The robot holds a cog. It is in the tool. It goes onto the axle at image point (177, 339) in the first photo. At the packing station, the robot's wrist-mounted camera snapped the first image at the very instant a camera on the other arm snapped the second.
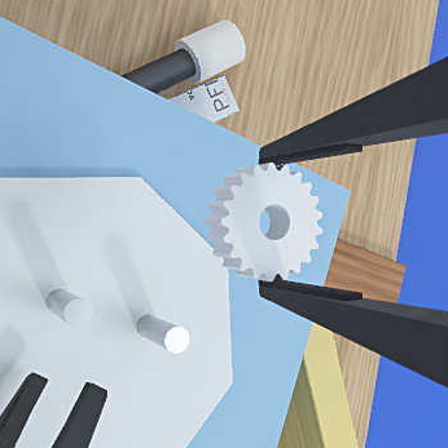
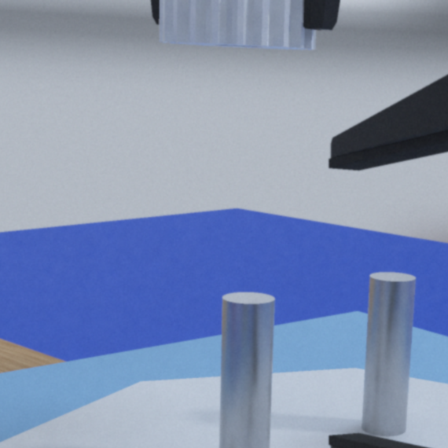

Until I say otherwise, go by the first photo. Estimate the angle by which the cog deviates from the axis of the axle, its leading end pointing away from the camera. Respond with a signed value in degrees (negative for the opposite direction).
0
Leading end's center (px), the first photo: (255, 222)
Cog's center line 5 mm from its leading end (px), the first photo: (264, 222)
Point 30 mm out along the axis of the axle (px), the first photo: (218, 359)
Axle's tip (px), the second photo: (392, 276)
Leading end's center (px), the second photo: (237, 45)
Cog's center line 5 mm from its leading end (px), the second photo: (238, 19)
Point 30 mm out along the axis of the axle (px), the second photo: (402, 108)
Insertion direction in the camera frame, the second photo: [-0.04, 0.97, 0.22]
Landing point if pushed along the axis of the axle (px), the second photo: (232, 247)
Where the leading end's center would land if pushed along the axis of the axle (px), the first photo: (195, 222)
